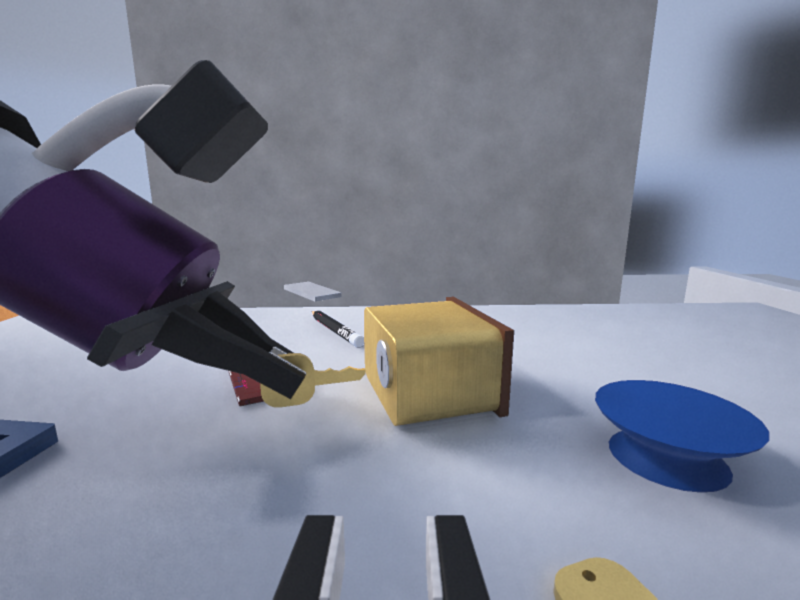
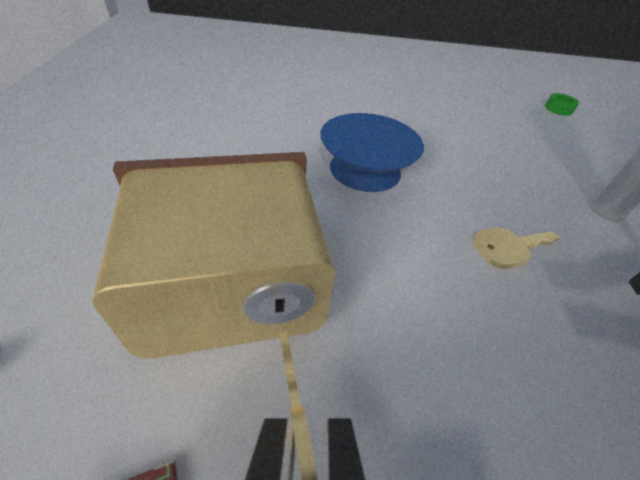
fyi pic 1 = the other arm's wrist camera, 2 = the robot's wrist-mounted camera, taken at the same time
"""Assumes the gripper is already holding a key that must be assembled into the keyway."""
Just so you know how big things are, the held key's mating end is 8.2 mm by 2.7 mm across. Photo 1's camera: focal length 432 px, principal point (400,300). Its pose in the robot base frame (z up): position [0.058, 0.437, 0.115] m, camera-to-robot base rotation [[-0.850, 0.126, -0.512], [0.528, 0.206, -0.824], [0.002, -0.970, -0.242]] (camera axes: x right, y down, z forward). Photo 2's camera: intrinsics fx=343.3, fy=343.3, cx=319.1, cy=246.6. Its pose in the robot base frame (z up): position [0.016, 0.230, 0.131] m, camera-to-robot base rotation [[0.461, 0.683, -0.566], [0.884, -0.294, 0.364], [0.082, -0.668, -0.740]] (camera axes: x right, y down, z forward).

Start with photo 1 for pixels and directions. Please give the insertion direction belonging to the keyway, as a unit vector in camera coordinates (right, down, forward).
[0.96, -0.07, 0.28]
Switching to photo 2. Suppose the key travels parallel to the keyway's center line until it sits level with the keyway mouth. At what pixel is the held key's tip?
(279,310)
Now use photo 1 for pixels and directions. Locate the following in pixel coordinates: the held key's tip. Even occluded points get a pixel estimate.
(364,371)
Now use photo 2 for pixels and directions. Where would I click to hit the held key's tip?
(283,333)
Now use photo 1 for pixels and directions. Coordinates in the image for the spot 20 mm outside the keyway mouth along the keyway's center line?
(343,368)
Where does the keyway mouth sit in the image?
(381,364)
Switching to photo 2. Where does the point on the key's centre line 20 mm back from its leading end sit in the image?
(293,393)
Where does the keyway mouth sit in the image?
(279,305)
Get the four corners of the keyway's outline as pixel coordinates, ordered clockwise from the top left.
(274,299), (284,297), (284,311), (275,313)
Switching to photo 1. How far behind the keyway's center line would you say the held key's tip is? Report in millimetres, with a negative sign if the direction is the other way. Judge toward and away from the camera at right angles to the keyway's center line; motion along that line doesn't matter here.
1
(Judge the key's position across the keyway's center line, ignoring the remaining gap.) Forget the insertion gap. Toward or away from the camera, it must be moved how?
Toward the camera
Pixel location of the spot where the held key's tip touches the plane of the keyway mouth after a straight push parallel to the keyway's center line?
(381,369)
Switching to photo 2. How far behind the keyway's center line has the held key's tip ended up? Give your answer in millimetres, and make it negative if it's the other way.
3
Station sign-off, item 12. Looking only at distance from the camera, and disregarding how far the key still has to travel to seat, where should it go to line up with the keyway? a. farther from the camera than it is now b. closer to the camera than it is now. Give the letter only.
b
